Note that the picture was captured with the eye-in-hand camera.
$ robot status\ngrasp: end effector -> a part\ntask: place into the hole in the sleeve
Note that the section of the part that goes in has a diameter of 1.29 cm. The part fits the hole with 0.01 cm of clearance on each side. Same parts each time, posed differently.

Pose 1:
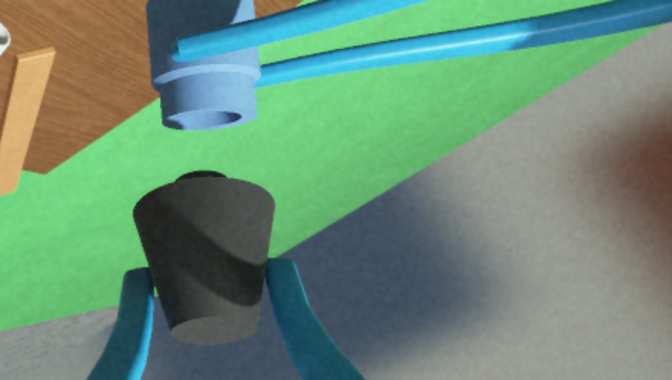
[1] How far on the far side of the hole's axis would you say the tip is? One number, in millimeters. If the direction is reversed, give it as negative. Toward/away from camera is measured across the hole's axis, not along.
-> -5
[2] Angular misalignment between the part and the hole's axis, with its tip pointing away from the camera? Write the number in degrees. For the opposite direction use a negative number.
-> +21
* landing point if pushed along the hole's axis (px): [195, 115]
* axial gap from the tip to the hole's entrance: 14 mm

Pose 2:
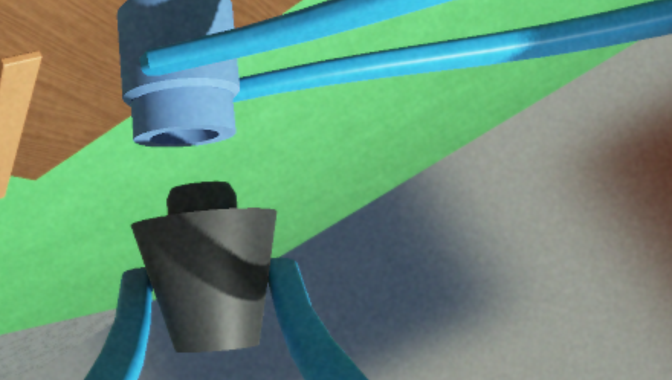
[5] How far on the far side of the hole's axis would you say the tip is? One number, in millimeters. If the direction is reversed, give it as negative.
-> 0
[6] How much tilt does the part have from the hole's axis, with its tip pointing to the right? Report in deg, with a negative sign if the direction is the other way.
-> -1
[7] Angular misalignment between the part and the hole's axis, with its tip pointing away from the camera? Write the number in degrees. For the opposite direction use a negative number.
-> +1
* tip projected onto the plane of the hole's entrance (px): [195, 135]
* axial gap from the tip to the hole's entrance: 10 mm

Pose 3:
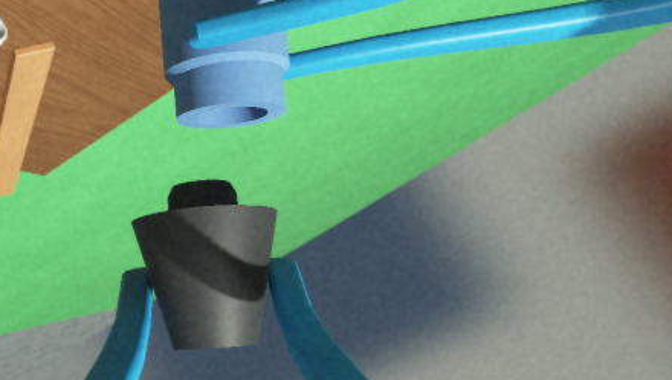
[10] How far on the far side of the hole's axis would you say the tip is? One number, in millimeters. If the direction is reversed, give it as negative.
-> +8
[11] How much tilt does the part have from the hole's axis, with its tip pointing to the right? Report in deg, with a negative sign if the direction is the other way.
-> 0
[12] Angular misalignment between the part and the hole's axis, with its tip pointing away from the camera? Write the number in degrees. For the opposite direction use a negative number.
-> +3
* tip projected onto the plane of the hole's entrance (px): [196, 129]
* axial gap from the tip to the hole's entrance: 11 mm

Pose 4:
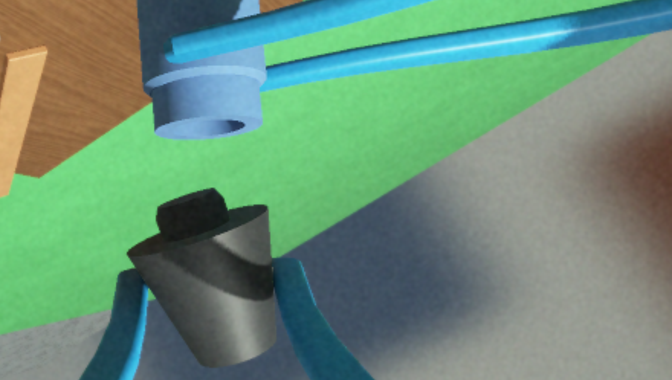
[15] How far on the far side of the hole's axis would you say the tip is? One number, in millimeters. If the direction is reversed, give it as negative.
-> +3
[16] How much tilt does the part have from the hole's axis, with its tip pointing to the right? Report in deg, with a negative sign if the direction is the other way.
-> -14
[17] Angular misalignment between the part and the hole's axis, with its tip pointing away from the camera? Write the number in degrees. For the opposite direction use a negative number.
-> -13
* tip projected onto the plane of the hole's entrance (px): [180, 134]
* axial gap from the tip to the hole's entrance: 12 mm

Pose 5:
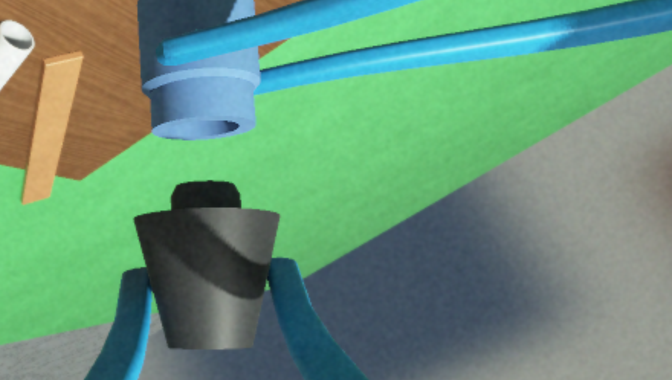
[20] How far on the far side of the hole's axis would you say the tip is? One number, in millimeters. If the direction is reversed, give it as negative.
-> +2
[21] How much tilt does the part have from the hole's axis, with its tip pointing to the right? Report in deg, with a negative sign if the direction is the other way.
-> +2
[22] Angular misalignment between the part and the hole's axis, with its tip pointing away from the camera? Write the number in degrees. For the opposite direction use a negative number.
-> +1
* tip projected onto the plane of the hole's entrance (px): [201, 131]
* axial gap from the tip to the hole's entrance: 10 mm
